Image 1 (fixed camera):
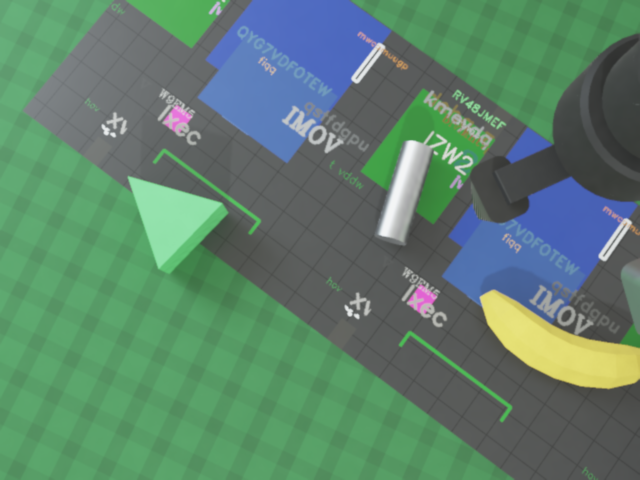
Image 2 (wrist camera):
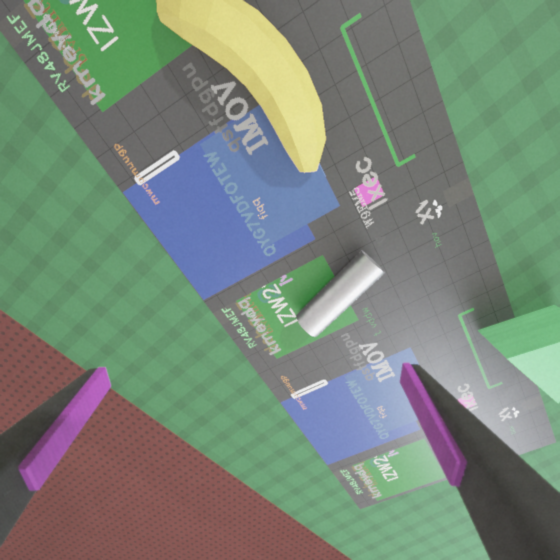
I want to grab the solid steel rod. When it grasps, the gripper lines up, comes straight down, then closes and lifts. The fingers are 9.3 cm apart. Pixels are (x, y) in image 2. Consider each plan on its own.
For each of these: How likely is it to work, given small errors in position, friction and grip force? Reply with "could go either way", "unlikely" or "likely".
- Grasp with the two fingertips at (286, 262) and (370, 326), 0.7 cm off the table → likely
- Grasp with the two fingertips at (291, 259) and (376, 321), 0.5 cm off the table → likely
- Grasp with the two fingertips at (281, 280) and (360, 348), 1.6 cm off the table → could go either way
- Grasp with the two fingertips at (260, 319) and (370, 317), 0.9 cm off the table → unlikely
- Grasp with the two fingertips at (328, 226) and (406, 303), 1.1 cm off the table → likely
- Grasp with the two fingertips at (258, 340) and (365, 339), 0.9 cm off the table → unlikely
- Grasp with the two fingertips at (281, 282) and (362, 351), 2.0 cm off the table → unlikely
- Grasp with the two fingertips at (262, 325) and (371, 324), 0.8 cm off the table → unlikely
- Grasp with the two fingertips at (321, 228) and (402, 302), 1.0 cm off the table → likely
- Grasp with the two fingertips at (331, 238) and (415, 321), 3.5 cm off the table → unlikely
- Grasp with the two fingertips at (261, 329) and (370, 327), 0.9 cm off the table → unlikely
